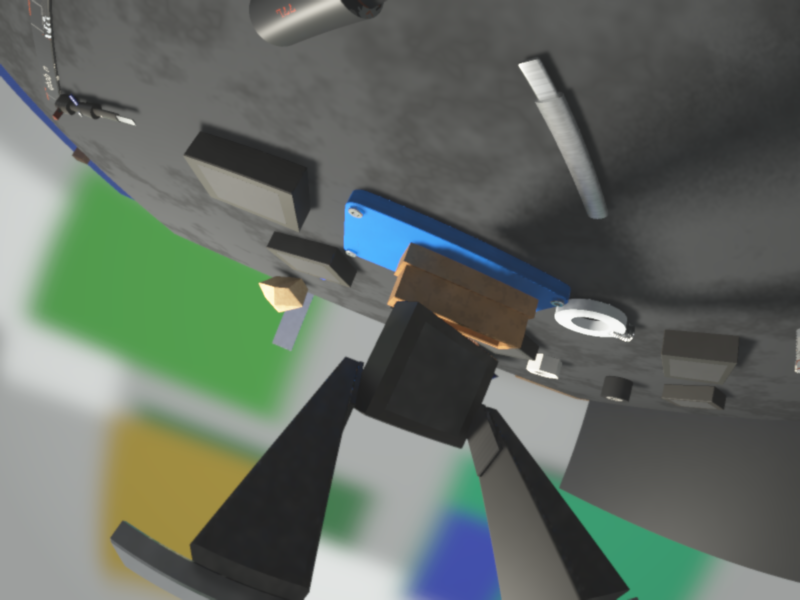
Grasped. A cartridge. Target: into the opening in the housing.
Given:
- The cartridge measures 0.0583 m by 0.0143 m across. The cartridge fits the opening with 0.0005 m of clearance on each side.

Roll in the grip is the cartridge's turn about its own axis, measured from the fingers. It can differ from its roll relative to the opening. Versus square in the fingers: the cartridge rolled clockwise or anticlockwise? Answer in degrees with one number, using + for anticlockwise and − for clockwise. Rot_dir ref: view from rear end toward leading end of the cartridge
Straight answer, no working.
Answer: -26.6
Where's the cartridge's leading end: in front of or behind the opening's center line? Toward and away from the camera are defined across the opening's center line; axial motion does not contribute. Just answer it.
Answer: in front
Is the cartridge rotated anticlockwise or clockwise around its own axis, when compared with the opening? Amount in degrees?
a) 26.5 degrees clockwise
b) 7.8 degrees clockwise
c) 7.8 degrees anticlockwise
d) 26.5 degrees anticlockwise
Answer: a
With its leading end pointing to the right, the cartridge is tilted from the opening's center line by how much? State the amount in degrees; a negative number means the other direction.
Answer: 4.1
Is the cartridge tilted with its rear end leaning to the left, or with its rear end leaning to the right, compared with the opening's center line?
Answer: left
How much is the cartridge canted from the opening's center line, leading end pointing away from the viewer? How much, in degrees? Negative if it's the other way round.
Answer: 4.4
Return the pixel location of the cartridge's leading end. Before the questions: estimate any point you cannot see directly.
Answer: [452, 333]
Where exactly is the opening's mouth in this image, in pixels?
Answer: [453, 326]
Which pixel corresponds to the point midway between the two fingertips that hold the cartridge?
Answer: [417, 399]
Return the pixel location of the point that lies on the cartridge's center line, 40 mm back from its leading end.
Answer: [415, 417]
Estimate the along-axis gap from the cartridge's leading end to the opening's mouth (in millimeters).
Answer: 5 mm
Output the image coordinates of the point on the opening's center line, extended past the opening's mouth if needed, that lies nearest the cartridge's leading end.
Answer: [449, 336]
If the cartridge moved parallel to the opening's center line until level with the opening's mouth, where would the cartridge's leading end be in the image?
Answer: [456, 322]
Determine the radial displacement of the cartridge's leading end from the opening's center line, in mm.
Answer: 12 mm
